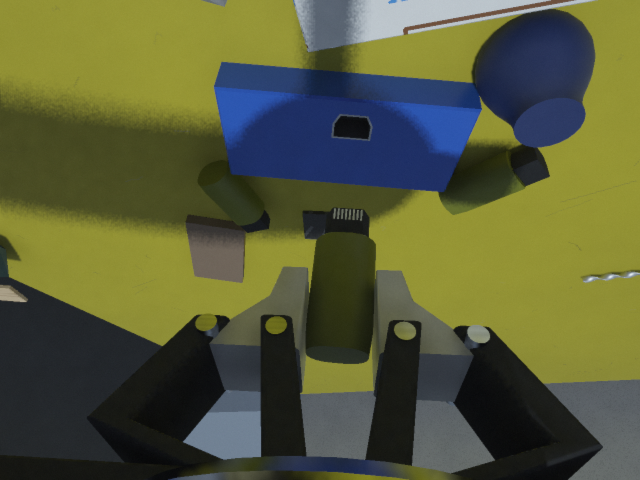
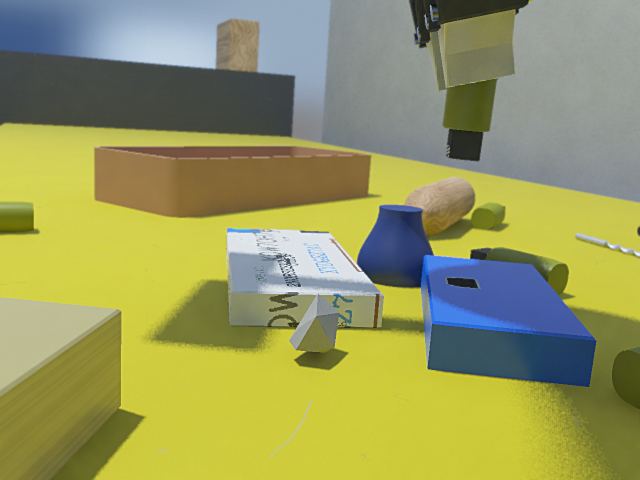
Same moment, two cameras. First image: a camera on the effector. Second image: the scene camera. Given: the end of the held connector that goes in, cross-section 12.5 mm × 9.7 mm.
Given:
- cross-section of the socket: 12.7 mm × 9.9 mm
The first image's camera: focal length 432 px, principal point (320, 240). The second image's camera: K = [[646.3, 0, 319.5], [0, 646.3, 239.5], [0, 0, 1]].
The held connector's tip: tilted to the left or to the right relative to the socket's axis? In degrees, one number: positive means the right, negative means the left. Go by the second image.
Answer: -2
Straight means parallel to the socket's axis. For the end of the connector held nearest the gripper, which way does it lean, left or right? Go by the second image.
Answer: right
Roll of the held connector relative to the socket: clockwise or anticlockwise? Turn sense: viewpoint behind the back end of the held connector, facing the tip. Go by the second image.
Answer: Anticlockwise
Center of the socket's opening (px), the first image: (352, 127)
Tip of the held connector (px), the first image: (348, 217)
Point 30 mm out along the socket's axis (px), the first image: (349, 194)
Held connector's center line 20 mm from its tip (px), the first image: (343, 278)
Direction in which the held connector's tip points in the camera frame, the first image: [0.10, -0.85, 0.51]
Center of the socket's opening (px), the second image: (462, 282)
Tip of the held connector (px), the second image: (461, 158)
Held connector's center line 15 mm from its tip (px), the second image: (467, 112)
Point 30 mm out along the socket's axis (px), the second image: (471, 196)
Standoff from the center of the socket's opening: 42 mm
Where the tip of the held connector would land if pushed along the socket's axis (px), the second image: (448, 281)
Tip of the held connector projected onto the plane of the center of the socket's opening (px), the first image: (352, 117)
